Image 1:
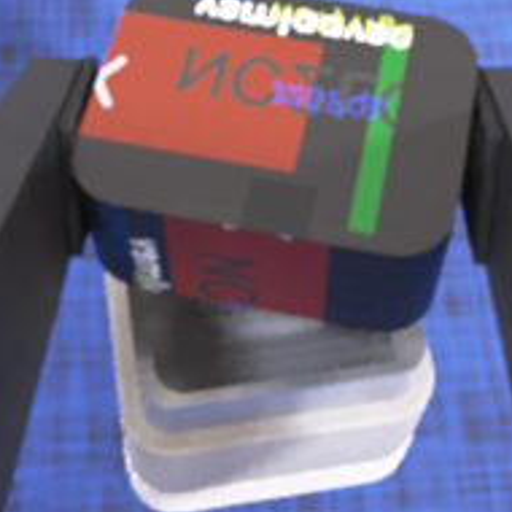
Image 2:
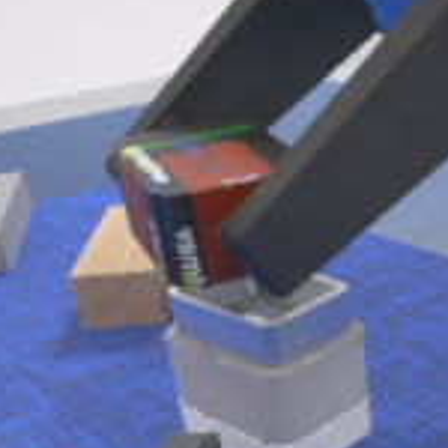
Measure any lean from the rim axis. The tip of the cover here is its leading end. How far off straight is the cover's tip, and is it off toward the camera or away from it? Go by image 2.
3°, away from the camera
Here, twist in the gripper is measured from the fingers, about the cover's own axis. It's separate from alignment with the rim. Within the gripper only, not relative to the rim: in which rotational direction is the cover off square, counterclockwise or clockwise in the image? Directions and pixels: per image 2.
Clockwise
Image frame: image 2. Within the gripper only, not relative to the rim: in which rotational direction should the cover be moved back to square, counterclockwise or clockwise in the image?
Counterclockwise
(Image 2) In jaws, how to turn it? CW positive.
-11°
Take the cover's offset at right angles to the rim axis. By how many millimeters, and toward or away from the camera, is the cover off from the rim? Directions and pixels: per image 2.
2.7 mm toward the camera.
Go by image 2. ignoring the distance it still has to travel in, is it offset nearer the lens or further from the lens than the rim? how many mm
nearer the lens, 2.7 mm
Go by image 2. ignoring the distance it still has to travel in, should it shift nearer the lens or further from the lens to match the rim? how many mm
further from the lens, 2.7 mm
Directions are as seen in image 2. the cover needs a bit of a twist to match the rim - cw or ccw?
ccw
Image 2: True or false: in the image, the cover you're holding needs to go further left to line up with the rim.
False
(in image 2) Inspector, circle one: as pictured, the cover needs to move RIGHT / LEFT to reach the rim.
Right
